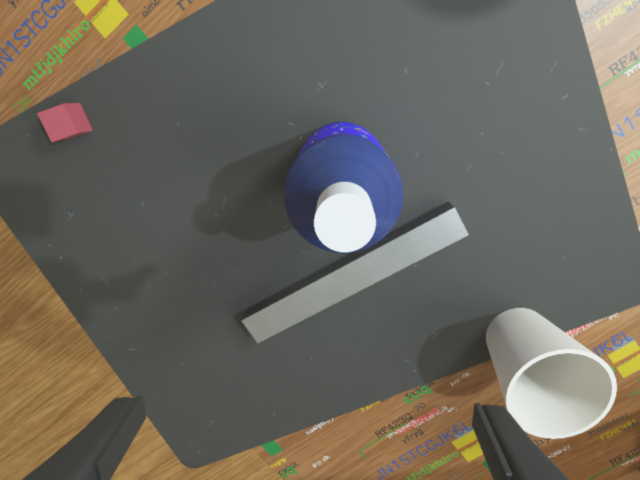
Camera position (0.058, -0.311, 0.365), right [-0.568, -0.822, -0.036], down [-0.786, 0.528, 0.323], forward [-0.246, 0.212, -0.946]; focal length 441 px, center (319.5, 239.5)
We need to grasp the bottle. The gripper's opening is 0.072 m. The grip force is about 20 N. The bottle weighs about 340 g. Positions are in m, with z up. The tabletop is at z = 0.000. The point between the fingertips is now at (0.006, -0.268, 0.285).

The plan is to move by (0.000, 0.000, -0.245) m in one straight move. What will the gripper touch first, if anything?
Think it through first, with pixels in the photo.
Path of the gripper's tip: (306, 409) to (328, 183)
Height above the table: 0.285 m to 0.040 m
After 0.157 m, a finger hits the bottle at (390, 211).
Answer: The bottle

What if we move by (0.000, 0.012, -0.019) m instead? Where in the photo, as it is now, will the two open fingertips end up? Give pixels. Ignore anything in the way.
(142, 377) and (412, 383)

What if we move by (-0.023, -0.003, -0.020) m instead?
(236, 410) and (501, 415)
